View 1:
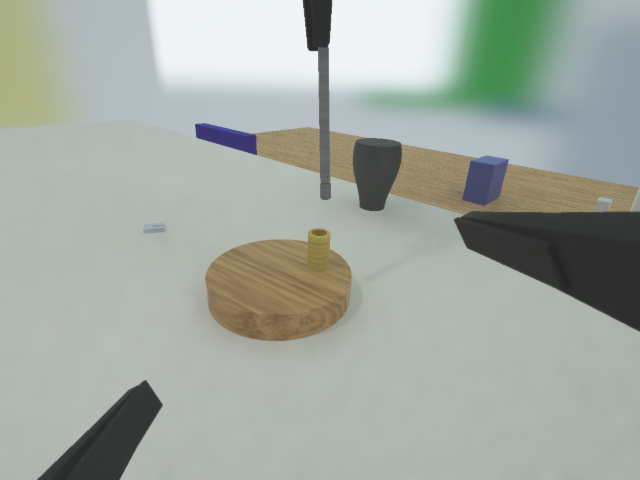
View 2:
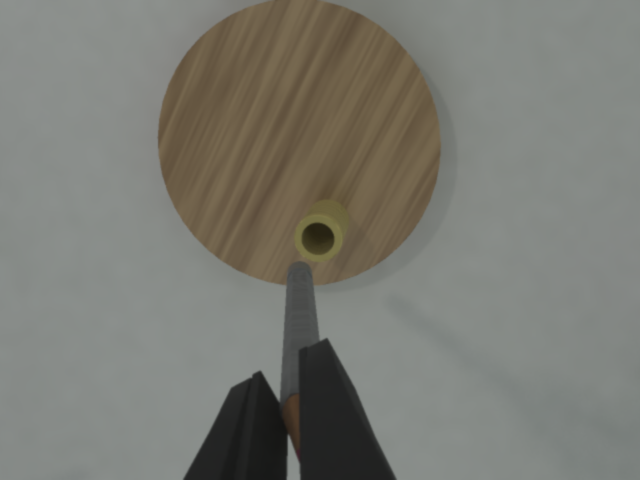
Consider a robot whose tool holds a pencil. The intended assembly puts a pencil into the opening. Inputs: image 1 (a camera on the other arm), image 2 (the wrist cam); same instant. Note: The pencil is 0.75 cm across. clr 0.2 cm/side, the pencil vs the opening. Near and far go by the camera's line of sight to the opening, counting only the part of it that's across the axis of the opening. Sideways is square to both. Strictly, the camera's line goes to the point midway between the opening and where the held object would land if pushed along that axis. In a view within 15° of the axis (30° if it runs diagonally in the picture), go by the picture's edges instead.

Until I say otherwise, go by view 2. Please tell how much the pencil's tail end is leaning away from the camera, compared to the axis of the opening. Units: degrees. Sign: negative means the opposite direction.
-9

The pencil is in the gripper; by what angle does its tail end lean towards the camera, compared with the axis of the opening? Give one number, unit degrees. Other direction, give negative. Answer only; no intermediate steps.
9

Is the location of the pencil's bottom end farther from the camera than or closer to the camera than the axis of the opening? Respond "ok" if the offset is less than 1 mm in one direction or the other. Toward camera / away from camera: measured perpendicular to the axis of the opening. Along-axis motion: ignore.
Farther

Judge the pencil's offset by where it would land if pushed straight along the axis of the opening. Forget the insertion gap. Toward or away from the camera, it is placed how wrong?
Too far away from the camera

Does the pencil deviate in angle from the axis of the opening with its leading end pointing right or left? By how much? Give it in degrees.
6° left

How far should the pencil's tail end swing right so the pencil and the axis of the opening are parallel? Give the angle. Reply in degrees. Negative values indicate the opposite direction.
-6
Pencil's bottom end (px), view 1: x=325, y=199
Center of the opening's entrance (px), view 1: x=319, y=232
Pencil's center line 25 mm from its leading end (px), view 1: x=325, y=162
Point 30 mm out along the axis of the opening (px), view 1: x=320, y=193
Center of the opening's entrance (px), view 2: x=317, y=238
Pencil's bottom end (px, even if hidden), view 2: x=299, y=272
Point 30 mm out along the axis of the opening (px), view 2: x=304, y=263
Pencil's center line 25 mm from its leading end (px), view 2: x=300, y=292
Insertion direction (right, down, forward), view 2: [0.13, -0.25, 0.96]
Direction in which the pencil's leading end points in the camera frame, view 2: [-0.04, -0.16, 0.99]
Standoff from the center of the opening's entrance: 27.0 mm
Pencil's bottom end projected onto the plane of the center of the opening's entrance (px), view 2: x=312, y=249
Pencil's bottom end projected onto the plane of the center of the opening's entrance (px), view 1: x=323, y=234
